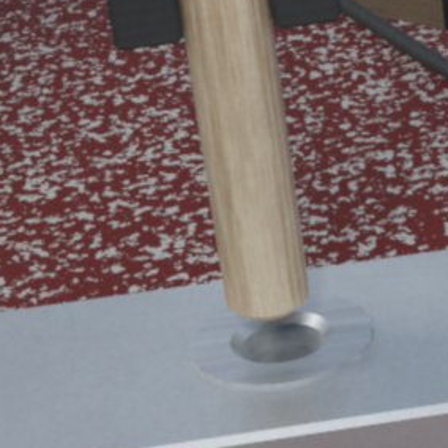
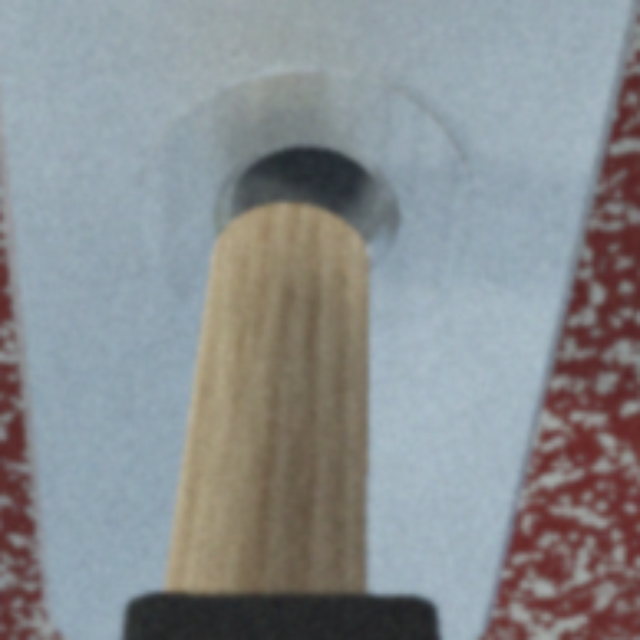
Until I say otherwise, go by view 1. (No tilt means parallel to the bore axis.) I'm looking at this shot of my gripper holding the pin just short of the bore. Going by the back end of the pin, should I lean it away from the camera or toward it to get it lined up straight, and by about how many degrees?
Away from the camera, 2.3°

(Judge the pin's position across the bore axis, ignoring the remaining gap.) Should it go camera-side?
No.

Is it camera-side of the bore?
Yes.

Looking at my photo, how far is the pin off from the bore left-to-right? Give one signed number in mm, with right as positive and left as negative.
-1.0 mm

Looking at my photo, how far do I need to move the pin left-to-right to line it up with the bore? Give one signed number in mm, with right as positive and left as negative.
+1.0 mm
